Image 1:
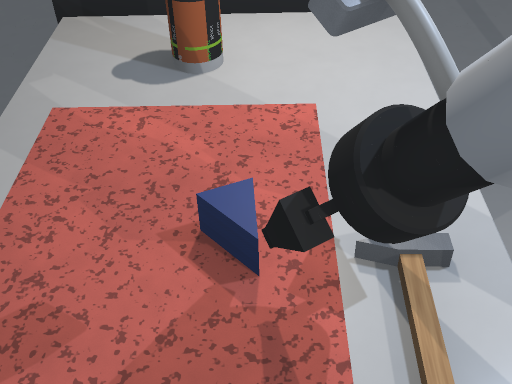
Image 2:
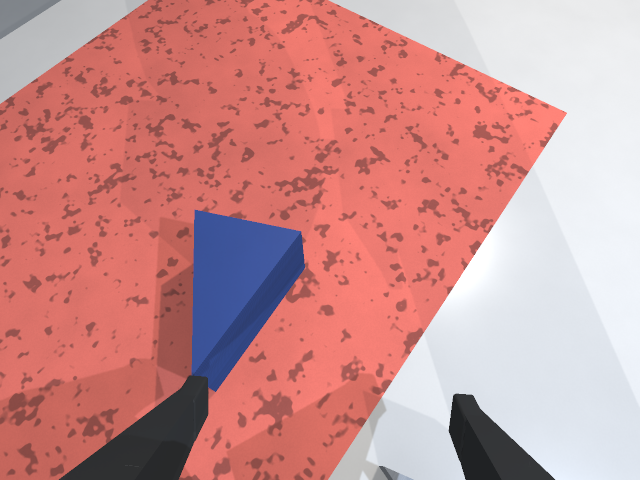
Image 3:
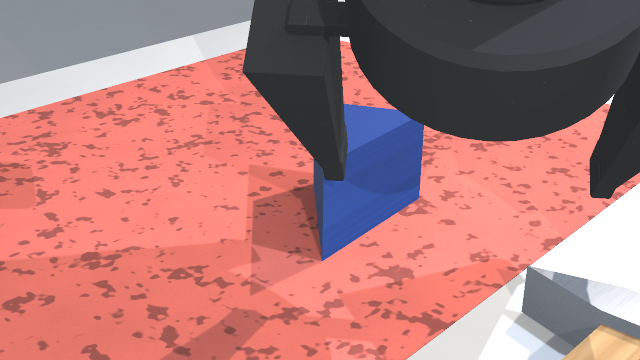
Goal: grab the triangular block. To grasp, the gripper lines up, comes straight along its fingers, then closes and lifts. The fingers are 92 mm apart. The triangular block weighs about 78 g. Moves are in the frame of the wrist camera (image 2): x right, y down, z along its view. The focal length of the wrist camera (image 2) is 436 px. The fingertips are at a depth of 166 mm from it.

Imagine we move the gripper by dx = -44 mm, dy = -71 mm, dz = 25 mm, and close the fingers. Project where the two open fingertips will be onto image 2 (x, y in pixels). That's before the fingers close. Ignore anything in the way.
(123, 214) and (331, 225)

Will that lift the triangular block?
No.

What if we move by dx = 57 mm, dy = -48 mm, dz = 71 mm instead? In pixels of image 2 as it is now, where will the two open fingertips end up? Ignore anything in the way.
(346, 262) and (516, 272)

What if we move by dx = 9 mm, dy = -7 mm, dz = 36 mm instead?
(247, 353) and (446, 367)

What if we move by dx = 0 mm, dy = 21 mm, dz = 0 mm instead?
(208, 450) and (450, 468)
